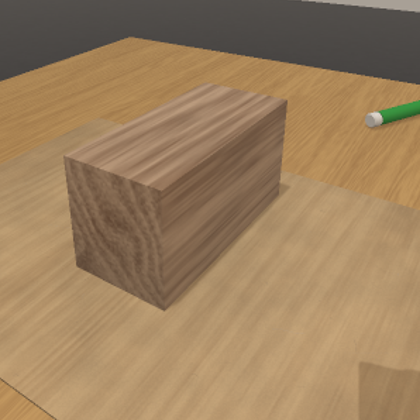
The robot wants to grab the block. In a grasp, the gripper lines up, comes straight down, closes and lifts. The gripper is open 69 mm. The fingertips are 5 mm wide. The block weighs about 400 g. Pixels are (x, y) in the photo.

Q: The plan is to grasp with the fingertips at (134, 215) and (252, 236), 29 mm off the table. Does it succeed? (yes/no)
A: no
